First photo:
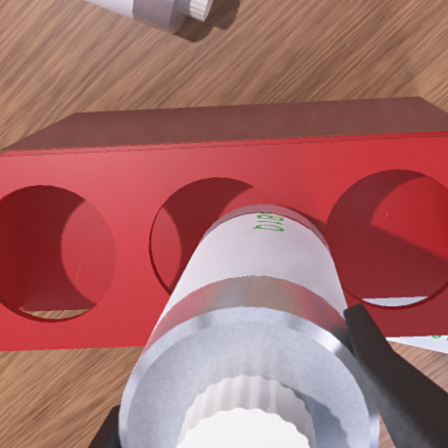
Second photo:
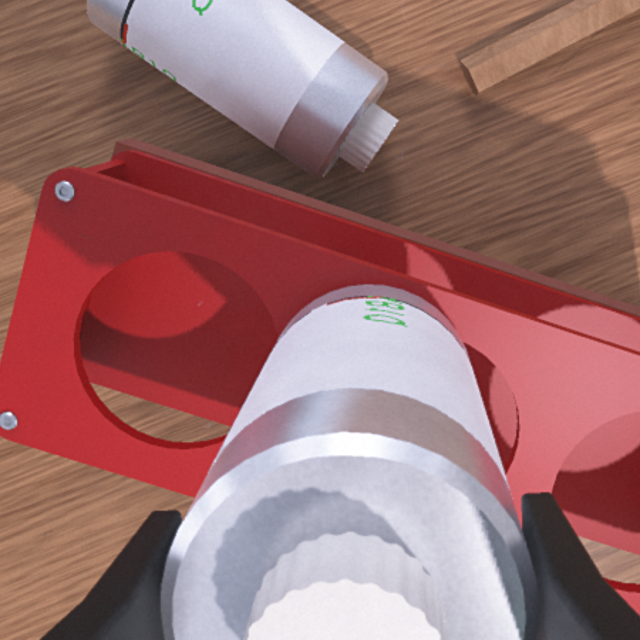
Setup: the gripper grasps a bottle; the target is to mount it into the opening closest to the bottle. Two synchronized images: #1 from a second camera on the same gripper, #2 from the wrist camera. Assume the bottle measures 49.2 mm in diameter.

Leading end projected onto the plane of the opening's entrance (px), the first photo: (263, 270)
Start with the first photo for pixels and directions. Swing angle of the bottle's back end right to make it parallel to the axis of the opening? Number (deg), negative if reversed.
-1
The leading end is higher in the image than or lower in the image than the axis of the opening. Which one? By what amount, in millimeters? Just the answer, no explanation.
Lower, 8 mm
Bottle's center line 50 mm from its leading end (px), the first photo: (258, 323)
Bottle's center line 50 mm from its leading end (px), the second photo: (363, 457)
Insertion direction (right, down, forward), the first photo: [0.02, -0.16, 0.99]
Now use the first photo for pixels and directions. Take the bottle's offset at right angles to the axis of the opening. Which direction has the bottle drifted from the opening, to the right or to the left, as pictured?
It has drifted to the right.
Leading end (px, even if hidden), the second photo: (370, 382)
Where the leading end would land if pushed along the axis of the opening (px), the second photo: (370, 379)
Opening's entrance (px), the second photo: (417, 429)
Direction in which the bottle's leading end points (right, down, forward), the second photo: [0.01, -0.20, 0.98]
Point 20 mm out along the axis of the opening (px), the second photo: (419, 463)
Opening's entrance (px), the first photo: (219, 248)
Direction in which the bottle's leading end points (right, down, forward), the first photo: [0.01, -0.20, 0.98]
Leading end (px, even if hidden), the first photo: (263, 271)
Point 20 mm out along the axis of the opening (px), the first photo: (212, 260)
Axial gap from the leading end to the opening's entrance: 2 mm
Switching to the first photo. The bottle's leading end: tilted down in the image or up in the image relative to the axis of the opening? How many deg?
Up, 2°
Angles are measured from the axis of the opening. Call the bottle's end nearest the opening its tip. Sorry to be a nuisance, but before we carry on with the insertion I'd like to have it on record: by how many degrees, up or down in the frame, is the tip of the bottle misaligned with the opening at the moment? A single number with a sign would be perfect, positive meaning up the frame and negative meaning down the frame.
+2°
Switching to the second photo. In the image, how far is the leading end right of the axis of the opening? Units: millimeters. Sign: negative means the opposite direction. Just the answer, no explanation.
-12
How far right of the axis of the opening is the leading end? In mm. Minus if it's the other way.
-12
